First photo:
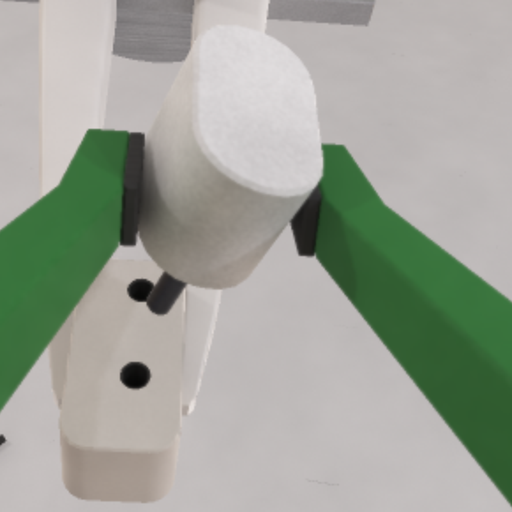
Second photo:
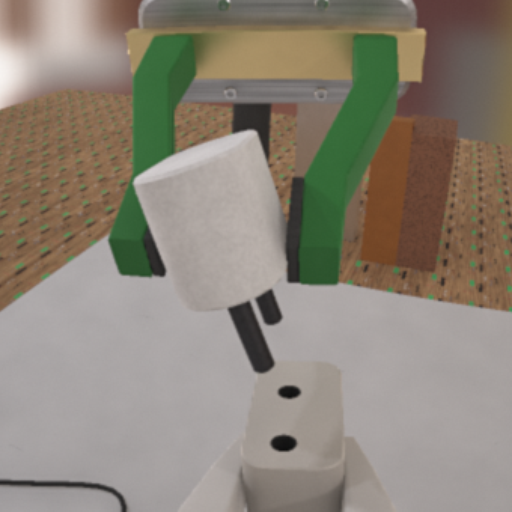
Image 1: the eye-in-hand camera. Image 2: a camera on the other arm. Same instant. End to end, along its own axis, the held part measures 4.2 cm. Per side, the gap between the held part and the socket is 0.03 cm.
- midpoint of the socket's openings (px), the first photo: (138, 331)
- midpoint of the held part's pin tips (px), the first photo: (159, 260)
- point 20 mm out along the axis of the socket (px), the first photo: (142, 267)
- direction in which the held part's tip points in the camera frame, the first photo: [-0.38, 0.68, 0.62]
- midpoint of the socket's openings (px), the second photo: (286, 416)
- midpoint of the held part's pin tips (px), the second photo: (269, 343)
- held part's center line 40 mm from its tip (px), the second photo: (201, 161)
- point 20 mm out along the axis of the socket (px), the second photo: (285, 343)
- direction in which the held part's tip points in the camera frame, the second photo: [0.29, 0.94, 0.16]
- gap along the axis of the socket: 20.6 mm
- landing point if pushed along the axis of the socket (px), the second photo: (272, 418)
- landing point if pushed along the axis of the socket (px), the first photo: (154, 326)
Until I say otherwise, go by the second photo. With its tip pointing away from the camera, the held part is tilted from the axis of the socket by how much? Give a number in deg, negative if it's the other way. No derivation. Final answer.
-2
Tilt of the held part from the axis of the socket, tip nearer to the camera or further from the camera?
nearer
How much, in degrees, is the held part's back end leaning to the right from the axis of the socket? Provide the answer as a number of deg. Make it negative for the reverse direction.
-18
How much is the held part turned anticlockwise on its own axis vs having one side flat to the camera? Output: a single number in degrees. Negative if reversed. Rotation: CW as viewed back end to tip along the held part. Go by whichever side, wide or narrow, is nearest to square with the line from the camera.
-17
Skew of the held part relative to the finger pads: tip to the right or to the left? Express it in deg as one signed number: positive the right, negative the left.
18
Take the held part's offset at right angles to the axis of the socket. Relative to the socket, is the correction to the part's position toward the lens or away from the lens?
Away from the lens
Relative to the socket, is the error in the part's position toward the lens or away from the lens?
Toward the lens
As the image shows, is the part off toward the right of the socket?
No
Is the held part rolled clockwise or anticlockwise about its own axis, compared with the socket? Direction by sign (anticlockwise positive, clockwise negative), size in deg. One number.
0
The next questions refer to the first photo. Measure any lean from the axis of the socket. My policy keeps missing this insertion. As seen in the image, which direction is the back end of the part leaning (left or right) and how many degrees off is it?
Right, 18 degrees
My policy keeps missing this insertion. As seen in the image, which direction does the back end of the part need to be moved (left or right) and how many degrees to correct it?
Left, 18 degrees
